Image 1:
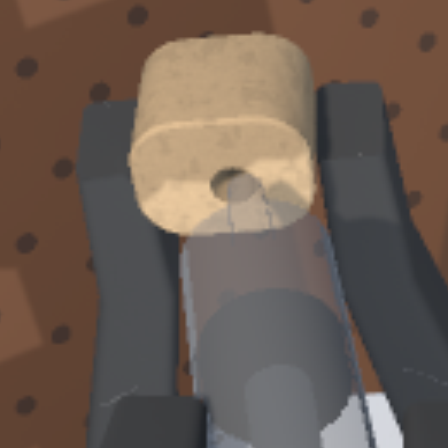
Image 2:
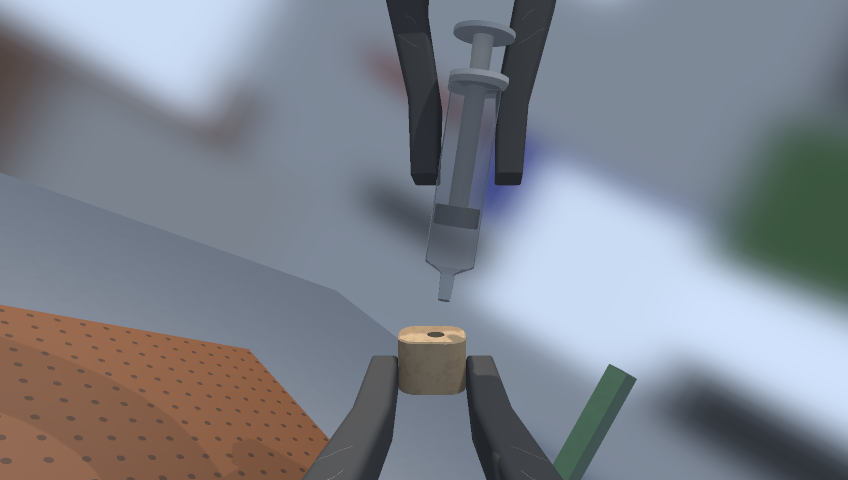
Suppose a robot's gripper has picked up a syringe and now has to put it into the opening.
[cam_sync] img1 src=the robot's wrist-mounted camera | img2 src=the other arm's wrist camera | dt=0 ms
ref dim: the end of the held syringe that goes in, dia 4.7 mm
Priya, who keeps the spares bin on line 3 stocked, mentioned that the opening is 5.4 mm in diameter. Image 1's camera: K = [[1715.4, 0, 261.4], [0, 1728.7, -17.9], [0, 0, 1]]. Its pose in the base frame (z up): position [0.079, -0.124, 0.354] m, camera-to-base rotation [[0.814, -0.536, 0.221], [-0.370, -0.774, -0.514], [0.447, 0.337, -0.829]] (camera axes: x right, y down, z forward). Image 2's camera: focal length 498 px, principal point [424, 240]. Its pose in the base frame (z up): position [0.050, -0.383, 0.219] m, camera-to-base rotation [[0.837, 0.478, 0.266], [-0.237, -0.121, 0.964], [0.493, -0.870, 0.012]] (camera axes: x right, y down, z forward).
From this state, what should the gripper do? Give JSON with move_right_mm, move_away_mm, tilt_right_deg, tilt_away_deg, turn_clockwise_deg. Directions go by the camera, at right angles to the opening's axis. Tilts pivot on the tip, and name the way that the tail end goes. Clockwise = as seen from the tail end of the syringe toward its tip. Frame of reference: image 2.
{"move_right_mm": -2.5, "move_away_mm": -7.1, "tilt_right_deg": -9, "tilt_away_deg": -2, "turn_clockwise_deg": 0}
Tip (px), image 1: [245, 188]
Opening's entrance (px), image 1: [233, 185]
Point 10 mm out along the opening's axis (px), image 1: [229, 246]
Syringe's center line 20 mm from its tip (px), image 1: [266, 315]
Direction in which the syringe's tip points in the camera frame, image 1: [-0.11, -0.52, 0.85]
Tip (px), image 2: [443, 300]
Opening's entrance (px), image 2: [435, 334]
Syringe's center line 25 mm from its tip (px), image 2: [455, 222]
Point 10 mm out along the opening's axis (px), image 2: [435, 302]
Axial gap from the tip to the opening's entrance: 8.8 mm
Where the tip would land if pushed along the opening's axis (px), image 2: [443, 327]
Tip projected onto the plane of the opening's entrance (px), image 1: [248, 135]
